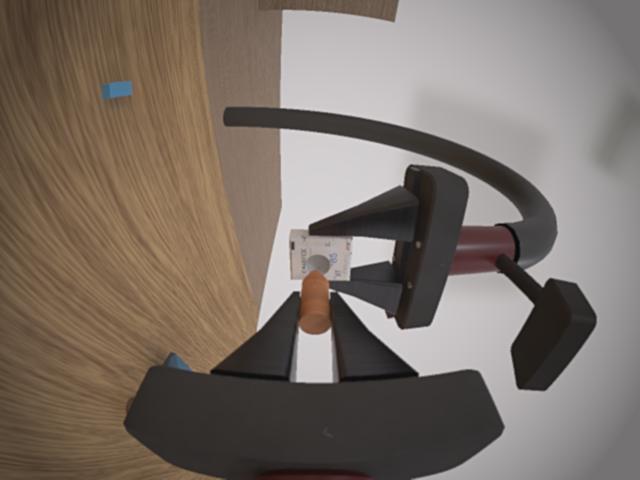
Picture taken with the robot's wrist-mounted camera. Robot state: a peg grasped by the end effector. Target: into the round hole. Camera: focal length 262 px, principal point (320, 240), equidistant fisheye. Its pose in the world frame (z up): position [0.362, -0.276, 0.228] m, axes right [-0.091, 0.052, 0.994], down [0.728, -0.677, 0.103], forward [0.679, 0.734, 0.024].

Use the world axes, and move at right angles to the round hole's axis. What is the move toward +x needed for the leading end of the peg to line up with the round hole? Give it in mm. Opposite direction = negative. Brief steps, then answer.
Move to the right ≈ 1.6 mm, along [-0.08, 0.05, 1.00]
Move further from the camera ≈ -2.8 mm, along [0.96, -0.27, 0.09]
x: 1.6 × -0.08 + -2.8 × 0.96 = -2.8 mm
Answer: -2.8
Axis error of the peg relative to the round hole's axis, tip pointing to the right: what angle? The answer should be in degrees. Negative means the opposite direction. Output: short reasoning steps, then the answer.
Tip at (315, 275)
30 mm back along its center line: (315, 305)
If it were straight, that would be at (314, 304)
The difference has a component of 0.3 px to the right
At about 1.72 px/mm, that's 0.3 / 1.72 = 0.2 mm
Its tail end leans asin(0.2 / 30) = 0° that way
Answer: 0
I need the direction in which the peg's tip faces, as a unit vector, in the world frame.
[0.25, 0.97, -0.04]
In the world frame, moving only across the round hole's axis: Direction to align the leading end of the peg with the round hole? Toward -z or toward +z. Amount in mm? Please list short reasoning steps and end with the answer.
Move to the right ≈ 1.6 mm, along [-0.08, 0.05, 1.00]
Move further from the camera ≈ -2.8 mm, along [0.96, -0.27, 0.09]
z: 1.6 × 1.0 + -2.8 × 0.09 = 1.3 mm
Answer: 1.3 mm +z
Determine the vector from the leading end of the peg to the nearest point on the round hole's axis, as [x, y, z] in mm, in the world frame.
[-2.8, 0.9, 1.4]
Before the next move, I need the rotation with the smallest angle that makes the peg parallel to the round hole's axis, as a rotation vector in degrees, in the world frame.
[0, 0, -2]
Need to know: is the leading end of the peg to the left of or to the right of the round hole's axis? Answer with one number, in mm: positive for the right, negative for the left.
-1.6
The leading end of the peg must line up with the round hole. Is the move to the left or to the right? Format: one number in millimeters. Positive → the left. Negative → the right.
-1.6
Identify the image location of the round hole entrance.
(317, 265)
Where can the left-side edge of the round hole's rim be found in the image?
(304, 265)
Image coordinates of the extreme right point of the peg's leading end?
(321, 275)
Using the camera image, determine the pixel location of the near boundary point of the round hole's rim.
(317, 254)
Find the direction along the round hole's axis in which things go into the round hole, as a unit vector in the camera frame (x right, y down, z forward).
[-0.01, -0.45, 0.89]
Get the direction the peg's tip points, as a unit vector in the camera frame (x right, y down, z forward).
[-0.01, -0.48, 0.88]
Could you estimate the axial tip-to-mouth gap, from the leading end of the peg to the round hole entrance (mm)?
7.6
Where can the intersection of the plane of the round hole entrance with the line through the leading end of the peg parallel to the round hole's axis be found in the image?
(315, 268)
